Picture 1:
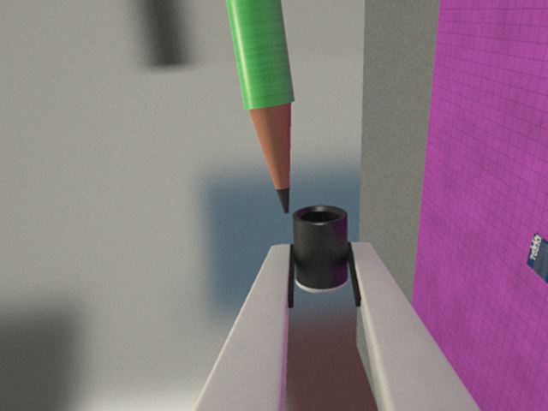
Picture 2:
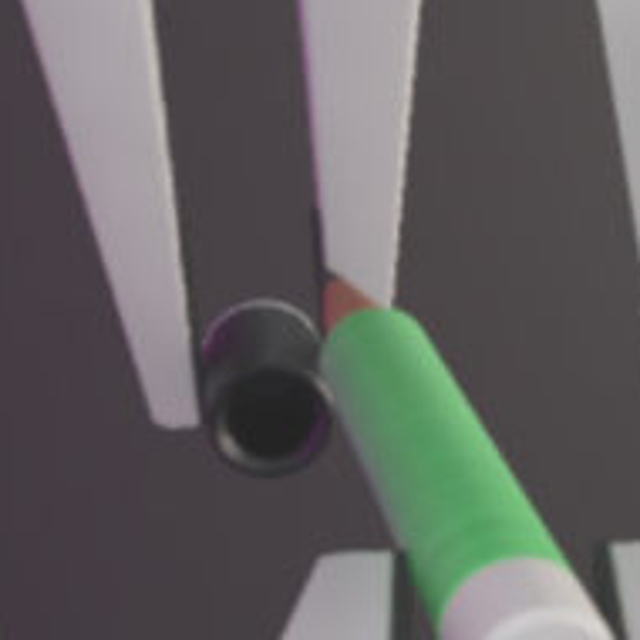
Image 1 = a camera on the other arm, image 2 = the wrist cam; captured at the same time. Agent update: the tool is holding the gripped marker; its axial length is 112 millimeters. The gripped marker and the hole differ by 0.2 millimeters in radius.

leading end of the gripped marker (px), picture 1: (286, 212)
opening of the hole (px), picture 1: (319, 213)
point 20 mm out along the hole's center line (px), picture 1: (317, 164)
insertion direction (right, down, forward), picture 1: [0.07, 0.95, 0.32]
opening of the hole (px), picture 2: (271, 422)
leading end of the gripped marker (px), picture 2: (328, 273)
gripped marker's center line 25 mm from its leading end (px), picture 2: (360, 333)
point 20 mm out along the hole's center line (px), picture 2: (278, 475)
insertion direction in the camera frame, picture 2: [-0.10, -0.39, 0.92]
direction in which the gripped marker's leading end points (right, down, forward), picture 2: [-0.19, -0.40, 0.90]
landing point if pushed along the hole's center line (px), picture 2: (322, 249)
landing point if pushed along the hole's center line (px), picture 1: (288, 245)
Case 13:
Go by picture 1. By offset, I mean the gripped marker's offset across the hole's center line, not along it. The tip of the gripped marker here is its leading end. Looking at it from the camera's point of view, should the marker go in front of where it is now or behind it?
behind
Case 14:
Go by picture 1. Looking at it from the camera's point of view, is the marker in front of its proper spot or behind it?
front
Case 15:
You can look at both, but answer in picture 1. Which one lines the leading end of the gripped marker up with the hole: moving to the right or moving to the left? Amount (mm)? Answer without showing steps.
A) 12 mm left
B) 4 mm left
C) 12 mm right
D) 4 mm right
C
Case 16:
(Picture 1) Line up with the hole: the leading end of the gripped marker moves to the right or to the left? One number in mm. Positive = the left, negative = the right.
-12
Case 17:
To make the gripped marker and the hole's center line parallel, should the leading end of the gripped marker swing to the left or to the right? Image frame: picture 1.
left
